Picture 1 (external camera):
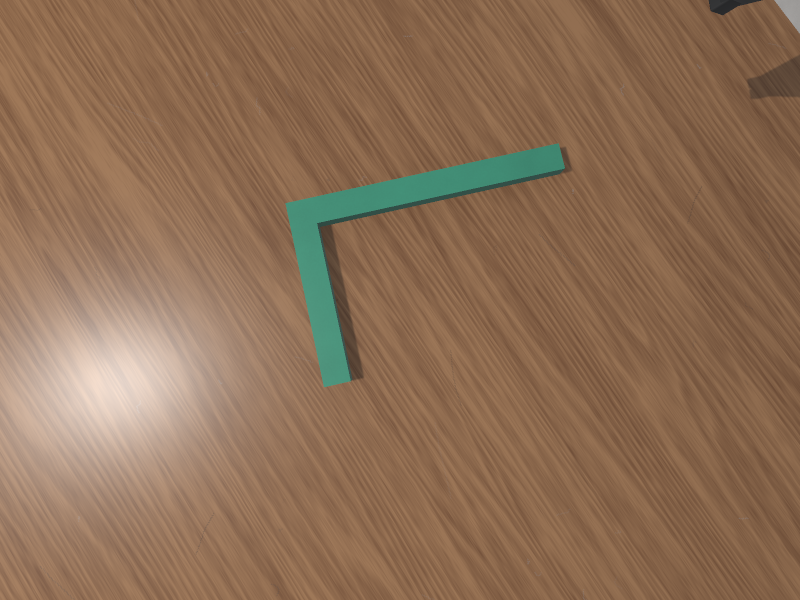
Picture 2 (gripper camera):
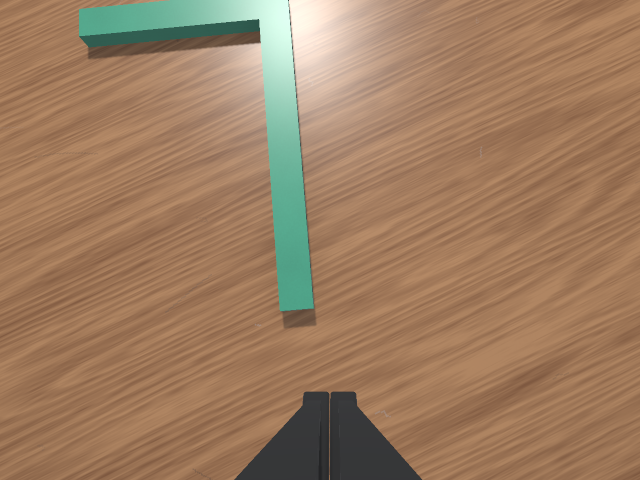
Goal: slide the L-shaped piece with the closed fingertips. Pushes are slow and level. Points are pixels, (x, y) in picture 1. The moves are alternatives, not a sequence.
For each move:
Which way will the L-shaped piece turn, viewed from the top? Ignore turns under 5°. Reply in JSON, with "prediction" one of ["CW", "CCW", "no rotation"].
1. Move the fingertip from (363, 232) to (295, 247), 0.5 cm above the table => {"prediction": "no rotation"}
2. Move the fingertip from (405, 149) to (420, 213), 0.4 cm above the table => {"prediction": "CW"}
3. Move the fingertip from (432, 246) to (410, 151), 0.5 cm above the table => {"prediction": "CCW"}
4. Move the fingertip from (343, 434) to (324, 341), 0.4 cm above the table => {"prediction": "CW"}
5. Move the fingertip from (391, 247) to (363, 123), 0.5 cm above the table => {"prediction": "no rotation"}
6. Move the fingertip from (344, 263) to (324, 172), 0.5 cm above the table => {"prediction": "CW"}
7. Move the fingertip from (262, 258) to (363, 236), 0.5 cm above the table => {"prediction": "no rotation"}
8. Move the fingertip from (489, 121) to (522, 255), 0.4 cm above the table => {"prediction": "CW"}
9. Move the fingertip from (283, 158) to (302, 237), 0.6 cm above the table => {"prediction": "CCW"}
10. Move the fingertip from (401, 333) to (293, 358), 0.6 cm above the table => {"prediction": "CW"}
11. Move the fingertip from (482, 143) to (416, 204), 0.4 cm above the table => {"prediction": "CW"}
